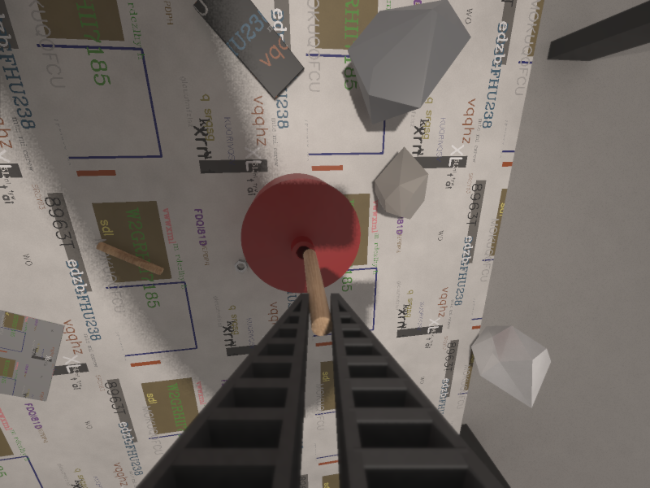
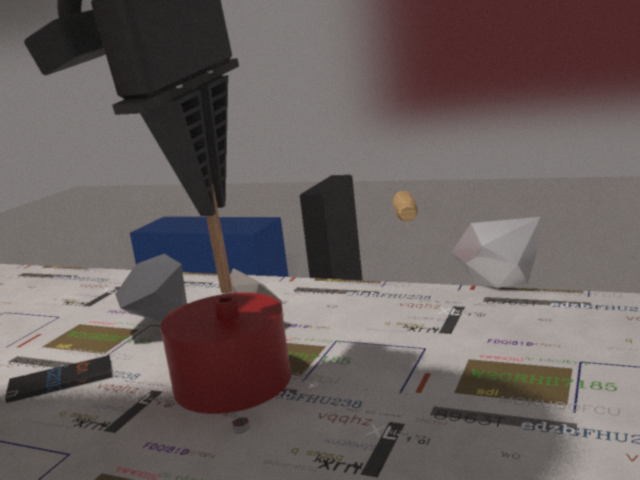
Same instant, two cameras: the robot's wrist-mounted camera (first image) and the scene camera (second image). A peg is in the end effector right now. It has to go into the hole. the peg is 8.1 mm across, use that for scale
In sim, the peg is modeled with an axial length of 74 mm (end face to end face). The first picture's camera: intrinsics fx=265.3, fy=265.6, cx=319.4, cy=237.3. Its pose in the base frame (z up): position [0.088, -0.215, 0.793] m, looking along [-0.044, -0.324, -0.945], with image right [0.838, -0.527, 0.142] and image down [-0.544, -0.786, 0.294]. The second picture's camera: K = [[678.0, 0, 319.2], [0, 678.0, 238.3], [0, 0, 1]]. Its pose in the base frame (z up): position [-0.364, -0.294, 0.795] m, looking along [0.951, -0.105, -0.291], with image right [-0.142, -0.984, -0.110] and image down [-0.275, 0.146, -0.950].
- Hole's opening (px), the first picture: [303, 252]
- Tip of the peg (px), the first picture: [309, 255]
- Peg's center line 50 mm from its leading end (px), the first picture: [316, 294]
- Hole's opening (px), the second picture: [225, 299]
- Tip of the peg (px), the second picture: [226, 290]
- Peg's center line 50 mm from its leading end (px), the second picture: [213, 220]
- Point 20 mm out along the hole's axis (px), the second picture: [220, 271]
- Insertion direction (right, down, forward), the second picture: [0.11, 0.95, 0.29]
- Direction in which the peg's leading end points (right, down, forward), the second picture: [0.13, 0.94, 0.33]
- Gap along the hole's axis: 5 mm
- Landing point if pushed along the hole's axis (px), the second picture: [227, 297]
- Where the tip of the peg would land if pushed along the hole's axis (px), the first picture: [308, 252]
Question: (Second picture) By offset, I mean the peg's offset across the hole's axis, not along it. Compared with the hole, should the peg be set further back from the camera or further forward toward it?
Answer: Further forward
